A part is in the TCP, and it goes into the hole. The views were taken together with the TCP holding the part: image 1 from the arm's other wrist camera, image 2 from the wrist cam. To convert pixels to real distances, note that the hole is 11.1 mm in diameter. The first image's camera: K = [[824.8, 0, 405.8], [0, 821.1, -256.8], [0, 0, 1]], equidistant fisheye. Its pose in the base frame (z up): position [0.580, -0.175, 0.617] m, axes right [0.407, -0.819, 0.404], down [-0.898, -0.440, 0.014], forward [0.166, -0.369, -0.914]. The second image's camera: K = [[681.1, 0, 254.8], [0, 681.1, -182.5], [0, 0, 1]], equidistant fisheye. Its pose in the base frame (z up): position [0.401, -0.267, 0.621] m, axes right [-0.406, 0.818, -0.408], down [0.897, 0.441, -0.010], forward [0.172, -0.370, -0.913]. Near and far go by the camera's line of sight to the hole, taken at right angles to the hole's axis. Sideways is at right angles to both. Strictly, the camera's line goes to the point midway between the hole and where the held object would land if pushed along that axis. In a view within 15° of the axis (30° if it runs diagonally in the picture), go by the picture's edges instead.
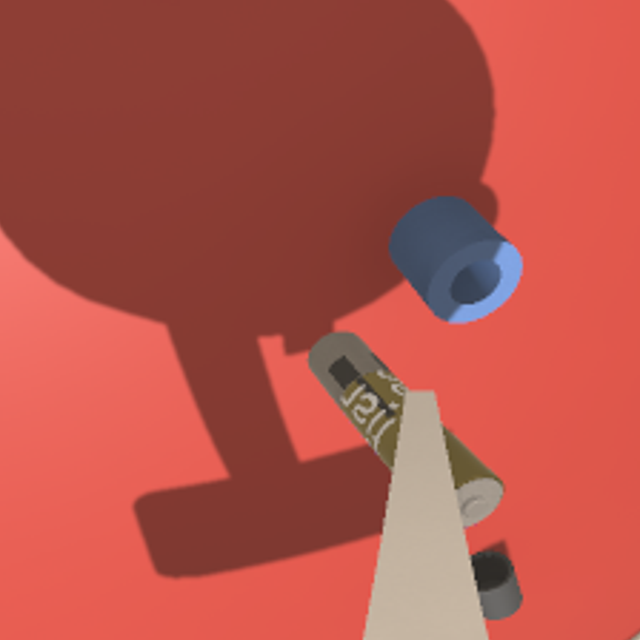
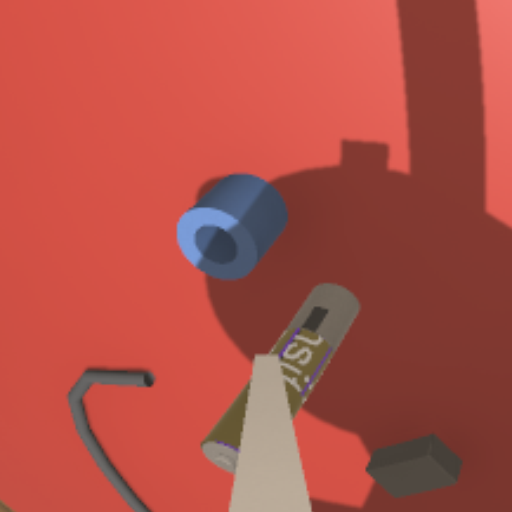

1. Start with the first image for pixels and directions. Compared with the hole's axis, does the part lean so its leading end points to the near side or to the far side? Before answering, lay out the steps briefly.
Leading end at [335, 354]
30 mm back along its center line: [420, 450]
If it were straight, that would be at [407, 471]
The difference has a component of 9.6 px to the near side
At about 3.8 px/mm, that's 9.6 / 3.8 = 2.5 mm
Its back end leans asin(2.5 / 30) = 5° that way, so its leading end points to the far side
Final answer: far side

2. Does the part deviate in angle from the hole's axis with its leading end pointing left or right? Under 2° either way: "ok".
left
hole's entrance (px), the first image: [476, 282]
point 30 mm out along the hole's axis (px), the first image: [560, 371]
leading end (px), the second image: [336, 300]
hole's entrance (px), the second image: [215, 244]
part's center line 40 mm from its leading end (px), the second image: [239, 443]
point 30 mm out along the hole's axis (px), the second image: [145, 316]
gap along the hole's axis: 9.3 mm
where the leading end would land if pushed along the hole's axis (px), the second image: [349, 275]
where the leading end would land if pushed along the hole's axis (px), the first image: [317, 323]
